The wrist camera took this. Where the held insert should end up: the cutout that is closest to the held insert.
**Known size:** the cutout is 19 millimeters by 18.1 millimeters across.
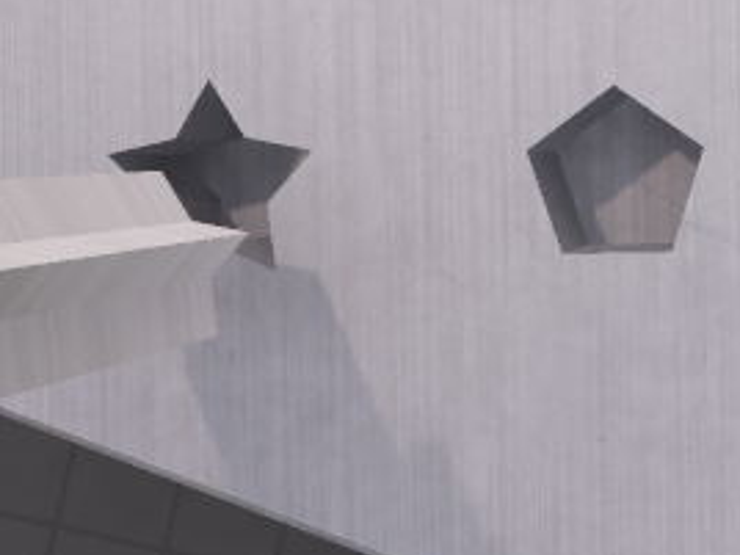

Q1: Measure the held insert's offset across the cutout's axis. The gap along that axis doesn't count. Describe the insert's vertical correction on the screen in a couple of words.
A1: Move it up
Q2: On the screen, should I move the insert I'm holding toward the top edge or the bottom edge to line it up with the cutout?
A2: top
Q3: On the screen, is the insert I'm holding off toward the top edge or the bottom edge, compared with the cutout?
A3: bottom
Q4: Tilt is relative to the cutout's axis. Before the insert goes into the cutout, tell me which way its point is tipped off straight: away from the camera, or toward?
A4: Toward
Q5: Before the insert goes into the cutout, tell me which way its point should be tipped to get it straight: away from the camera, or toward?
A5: Away
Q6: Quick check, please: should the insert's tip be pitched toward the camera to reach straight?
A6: No
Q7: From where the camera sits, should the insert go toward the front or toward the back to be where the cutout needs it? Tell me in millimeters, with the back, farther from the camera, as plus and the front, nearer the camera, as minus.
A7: -1 mm
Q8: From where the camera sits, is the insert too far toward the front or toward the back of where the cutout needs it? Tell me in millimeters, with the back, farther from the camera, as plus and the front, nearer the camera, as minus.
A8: +1 mm
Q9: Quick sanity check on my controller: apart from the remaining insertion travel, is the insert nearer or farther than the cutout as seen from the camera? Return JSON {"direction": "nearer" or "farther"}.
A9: {"direction": "farther"}
